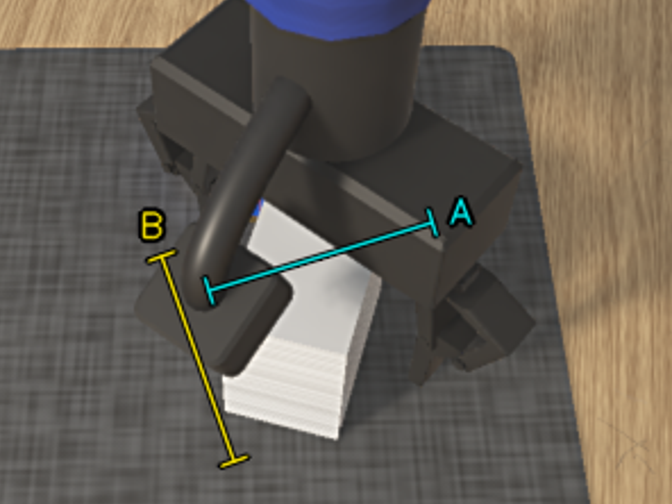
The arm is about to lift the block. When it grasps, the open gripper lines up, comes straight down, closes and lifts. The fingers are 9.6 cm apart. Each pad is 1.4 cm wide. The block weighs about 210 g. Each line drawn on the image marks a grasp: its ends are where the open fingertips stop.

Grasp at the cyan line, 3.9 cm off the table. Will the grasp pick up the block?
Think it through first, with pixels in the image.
Open fingertips: [209, 290] and [432, 222]
Way in: clear.
The fingers overlap it by 2.7 cm from their tips.
Width at the pads: 6.2 cm
Once gripped, the pads press on it about 15° from head-on.
Weight: about 210 g
Center of mass: [307, 305], 2.0 cm horizontally from the middle of where it's gripped
The pads can hold that.
Answer: Yes.
